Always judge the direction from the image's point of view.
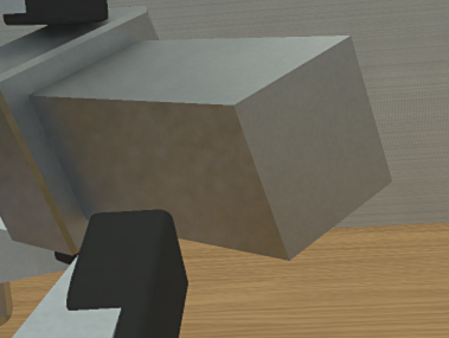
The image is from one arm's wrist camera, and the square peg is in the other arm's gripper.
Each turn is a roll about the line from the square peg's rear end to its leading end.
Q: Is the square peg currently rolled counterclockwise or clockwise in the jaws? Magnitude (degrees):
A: 20° counterclockwise
